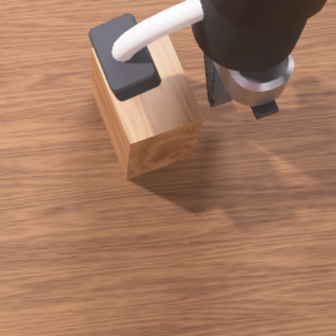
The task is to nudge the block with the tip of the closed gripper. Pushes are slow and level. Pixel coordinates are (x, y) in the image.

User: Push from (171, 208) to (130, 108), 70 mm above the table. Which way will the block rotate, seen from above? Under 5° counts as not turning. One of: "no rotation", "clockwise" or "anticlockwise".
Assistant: clockwise

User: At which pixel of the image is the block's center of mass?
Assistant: (144, 104)

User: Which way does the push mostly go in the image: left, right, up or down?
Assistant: up
